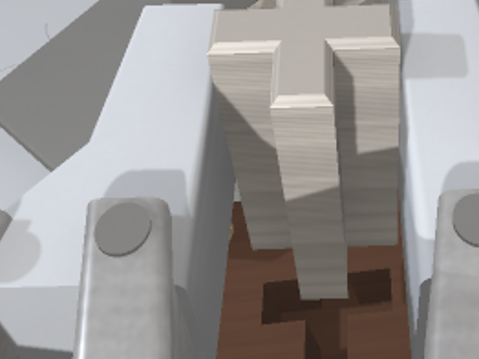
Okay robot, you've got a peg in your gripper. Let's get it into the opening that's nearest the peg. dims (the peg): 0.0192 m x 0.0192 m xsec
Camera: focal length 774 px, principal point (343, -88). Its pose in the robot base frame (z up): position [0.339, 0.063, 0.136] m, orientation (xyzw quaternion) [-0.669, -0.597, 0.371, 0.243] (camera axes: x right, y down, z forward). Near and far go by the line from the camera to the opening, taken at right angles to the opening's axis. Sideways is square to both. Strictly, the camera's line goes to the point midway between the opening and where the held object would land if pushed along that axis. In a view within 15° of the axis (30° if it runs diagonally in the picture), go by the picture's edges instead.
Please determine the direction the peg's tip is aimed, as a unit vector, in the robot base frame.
[-0.03, -0.17, -0.99]

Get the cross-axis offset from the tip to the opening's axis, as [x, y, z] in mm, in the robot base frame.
[1.5, -3.3, 0.0]

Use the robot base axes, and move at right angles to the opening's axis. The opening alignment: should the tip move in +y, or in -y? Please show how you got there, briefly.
Move right ≈ -3.6 mm, along [-0.39, 0.92, 0.00]
Move away from the camera ≈ -0.1 mm, along [-0.92, -0.39, 0.00]
y: -3.6 × 0.92 + -0.1 × -0.39 = -3.3 mm
Answer: -y

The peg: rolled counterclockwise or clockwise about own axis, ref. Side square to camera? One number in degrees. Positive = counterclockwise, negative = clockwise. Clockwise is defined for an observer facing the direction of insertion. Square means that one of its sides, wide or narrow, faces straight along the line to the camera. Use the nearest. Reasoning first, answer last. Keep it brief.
Across its tip, its midline runs from (260, 231) to (389, 226)
Square to the camera, that would run from (260, 237) to (389, 220)
So it's rolled about 6° clockwise
Answer: -6

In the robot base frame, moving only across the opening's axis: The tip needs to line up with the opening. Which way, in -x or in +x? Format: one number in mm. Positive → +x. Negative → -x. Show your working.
Move right ≈ -3.6 mm, along [-0.39, 0.92, 0.00]
Move away from the camera ≈ -0.1 mm, along [-0.92, -0.39, 0.00]
x: -3.6 × -0.39 + -0.1 × -0.92 = 1.5 mm
Answer: 1.5

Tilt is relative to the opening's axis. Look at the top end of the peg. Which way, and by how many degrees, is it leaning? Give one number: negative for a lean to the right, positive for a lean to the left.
-8°

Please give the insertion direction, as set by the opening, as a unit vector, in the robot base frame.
[0.00, 0.00, -1.00]

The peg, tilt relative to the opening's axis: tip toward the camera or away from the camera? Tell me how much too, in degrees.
6° away

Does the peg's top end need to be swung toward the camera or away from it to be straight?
The top end needs to be swung away from the camera.
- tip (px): (325, 229)
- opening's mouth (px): (326, 296)
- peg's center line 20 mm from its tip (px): (316, 145)
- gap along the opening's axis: 15.4 mm
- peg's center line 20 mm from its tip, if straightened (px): (288, 142)
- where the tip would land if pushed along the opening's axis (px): (348, 283)
